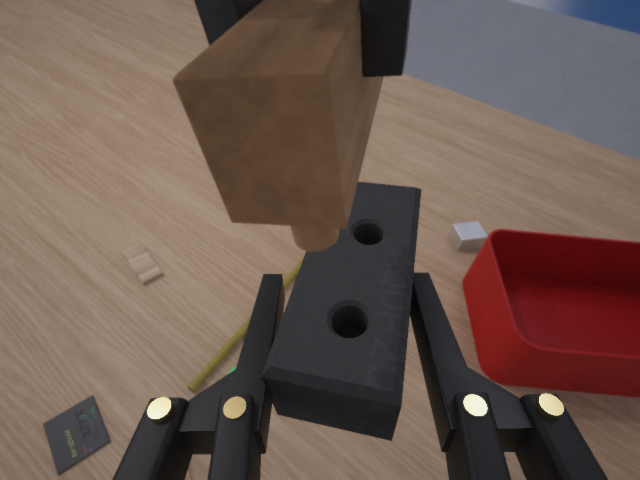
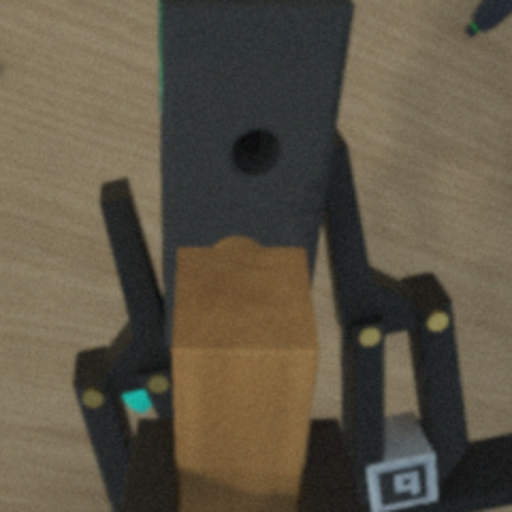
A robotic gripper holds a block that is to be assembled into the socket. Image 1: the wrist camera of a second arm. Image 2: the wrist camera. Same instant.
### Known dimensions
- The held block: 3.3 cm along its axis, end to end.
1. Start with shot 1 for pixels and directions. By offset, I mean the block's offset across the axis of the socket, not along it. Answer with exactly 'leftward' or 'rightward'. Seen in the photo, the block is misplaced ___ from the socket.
leftward
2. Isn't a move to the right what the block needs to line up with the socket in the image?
Yes
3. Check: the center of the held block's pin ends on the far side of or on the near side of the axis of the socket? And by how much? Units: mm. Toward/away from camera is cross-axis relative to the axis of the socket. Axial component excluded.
near side, 0.2 mm
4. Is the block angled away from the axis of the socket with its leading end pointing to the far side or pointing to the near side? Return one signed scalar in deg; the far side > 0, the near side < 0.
-1
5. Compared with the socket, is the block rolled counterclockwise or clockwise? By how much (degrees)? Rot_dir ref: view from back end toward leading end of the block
counterclockwise, 1°
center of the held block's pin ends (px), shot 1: (332, 186)
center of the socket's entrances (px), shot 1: (360, 270)
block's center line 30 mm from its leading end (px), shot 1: (310, 23)
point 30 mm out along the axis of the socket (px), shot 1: (362, 177)
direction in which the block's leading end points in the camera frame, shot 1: [0.12, 0.69, 0.71]
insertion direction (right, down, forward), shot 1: [0.04, 0.68, 0.74]
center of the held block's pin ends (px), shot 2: (234, 331)
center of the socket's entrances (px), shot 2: (251, 227)
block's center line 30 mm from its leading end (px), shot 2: (238, 474)
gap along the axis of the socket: 28.1 mm
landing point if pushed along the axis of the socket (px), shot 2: (220, 234)
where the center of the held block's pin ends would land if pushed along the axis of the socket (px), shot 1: (336, 271)
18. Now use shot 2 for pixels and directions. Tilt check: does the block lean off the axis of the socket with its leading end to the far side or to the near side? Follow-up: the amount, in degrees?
far side, 1°
